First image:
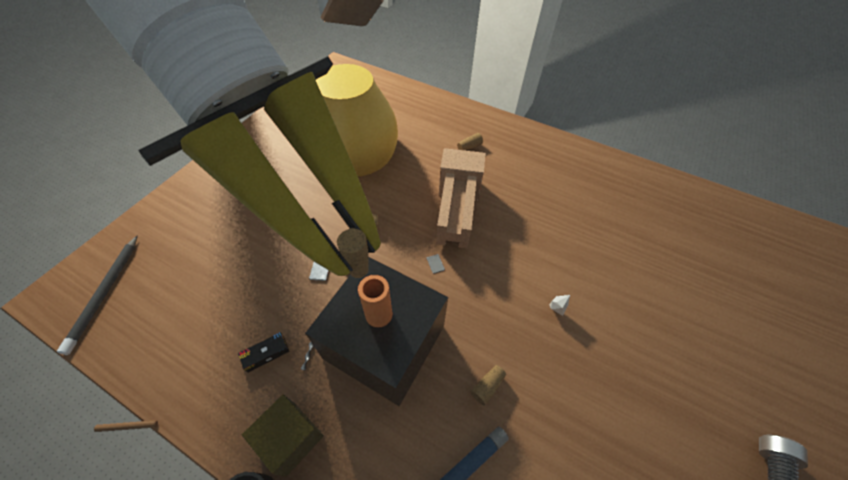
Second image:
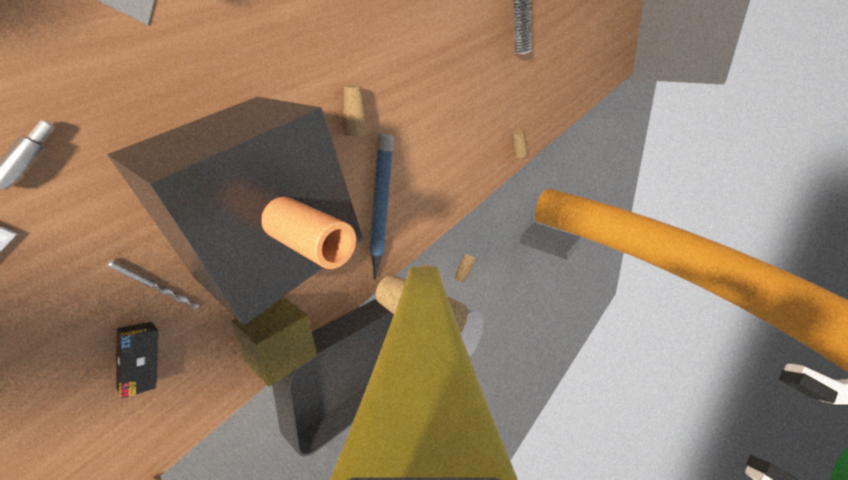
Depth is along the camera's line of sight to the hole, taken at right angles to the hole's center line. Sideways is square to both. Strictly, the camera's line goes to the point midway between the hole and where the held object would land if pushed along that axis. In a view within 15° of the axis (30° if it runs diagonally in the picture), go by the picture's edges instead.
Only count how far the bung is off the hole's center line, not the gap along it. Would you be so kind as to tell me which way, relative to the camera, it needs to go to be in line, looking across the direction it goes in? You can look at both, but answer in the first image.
Away from the camera
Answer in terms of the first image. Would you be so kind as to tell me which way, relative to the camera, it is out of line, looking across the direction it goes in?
Toward the camera
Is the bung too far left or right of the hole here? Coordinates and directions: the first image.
left
